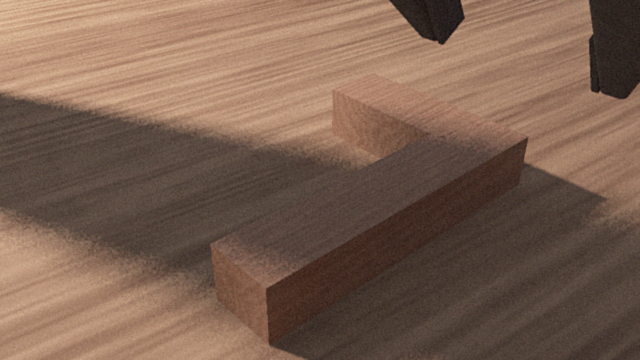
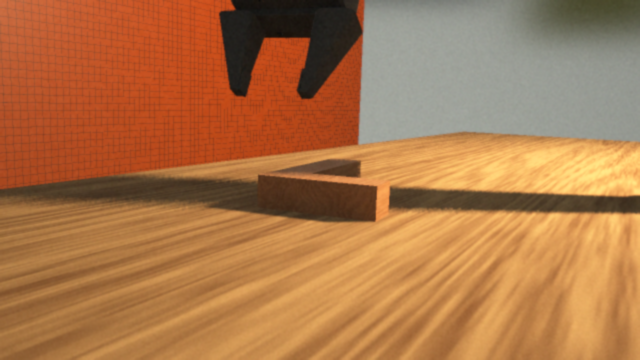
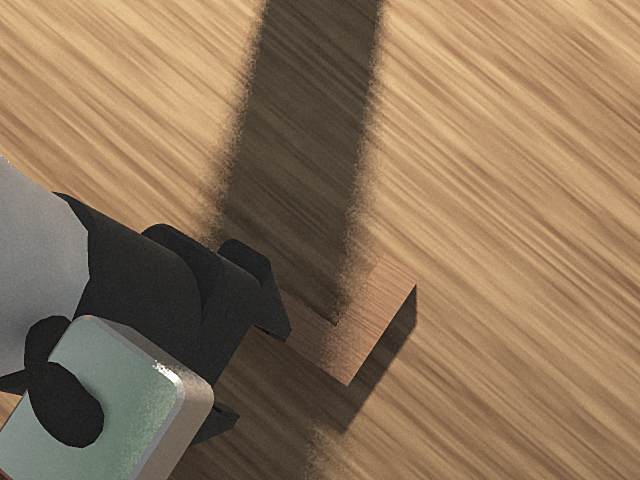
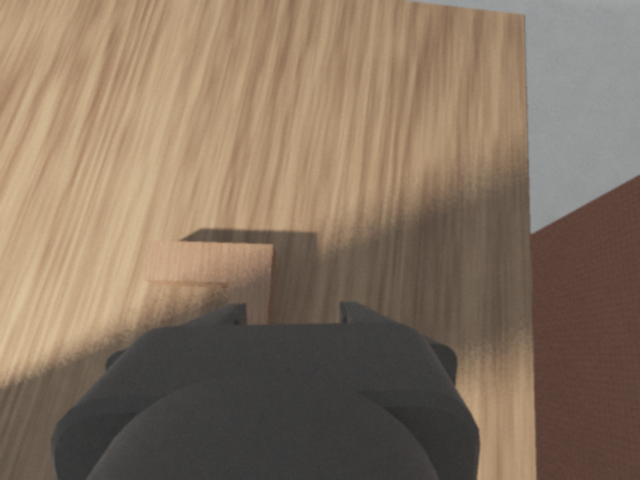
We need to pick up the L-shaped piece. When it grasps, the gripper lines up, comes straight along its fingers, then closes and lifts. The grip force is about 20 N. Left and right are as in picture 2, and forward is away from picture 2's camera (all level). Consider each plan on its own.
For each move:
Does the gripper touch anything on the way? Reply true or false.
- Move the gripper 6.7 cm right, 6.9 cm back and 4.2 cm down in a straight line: false
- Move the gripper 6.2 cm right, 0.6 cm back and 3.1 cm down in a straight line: false
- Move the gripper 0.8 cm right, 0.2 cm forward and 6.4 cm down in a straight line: true
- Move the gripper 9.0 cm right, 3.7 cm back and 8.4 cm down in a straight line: true
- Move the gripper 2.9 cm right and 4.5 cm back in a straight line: false
